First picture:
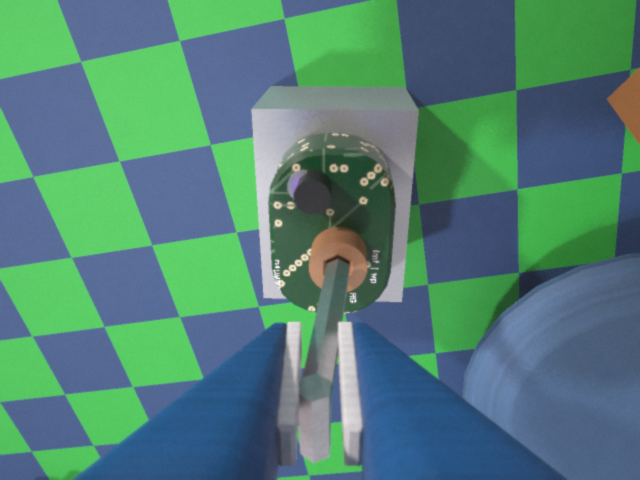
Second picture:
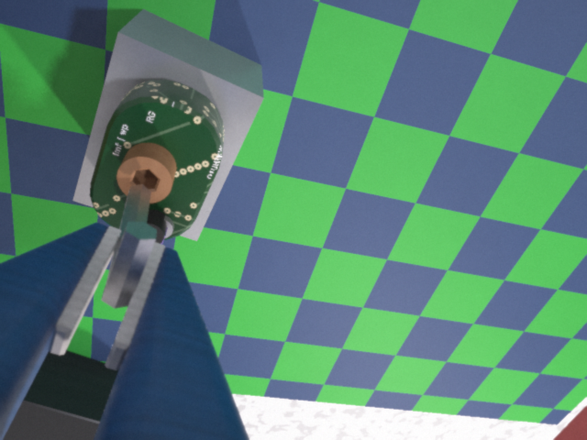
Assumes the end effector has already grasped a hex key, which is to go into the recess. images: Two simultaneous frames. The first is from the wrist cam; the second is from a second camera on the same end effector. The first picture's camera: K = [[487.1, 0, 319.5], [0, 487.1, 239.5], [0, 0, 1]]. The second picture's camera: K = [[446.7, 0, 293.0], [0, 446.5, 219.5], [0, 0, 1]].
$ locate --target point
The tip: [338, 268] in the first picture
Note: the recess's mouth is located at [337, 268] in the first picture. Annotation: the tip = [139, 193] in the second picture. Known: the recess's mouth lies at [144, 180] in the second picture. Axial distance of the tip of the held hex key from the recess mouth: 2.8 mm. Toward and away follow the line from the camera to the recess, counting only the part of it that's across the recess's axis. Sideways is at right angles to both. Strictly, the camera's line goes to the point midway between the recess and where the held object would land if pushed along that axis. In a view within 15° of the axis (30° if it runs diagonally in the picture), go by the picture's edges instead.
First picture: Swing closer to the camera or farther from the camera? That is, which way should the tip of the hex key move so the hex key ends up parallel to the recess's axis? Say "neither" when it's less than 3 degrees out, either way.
Farther

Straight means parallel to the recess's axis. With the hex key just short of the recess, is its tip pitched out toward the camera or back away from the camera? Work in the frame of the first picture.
Out toward the camera

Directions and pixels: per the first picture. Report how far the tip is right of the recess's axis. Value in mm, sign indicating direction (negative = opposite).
0.1

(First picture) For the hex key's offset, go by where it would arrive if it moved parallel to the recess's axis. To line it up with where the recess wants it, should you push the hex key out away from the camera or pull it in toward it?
Push out

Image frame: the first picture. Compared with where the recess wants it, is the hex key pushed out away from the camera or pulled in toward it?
Pulled in

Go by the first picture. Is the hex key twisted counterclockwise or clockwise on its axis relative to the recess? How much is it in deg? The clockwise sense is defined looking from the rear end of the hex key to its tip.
0 degrees

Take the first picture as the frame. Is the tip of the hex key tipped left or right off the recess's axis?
Right

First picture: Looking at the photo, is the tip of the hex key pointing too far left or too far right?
It's pointing too far right.
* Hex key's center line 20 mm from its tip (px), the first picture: [324, 343]
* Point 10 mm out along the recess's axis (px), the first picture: [336, 296]
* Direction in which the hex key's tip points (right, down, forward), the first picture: [0.14, -0.53, 0.84]
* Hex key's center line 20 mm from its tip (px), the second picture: [128, 246]
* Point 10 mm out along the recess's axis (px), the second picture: [135, 205]
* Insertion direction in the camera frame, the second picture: [-0.08, -0.57, 0.82]
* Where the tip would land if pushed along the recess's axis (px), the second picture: [142, 186]
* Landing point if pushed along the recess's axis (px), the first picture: [338, 261]

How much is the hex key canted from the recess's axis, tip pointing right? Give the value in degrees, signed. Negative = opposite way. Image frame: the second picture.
-5

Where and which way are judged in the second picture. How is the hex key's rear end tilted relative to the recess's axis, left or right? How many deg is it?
5 degrees right
